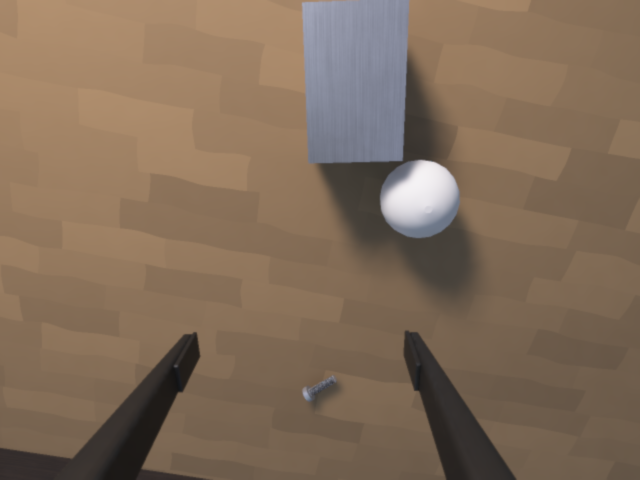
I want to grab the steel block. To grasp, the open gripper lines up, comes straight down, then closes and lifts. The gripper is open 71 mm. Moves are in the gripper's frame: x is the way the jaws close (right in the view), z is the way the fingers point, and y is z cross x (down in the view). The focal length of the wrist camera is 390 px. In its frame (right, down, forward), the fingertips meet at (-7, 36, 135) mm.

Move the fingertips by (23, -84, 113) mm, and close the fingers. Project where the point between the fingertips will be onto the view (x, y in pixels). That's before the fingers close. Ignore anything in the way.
(350, 89)

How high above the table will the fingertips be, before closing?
24 mm

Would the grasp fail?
No.

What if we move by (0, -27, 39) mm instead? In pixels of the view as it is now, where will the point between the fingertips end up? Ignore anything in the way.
(304, 234)

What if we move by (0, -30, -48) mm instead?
(281, 355)

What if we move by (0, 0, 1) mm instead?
(301, 342)

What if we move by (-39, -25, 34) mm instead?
(209, 244)
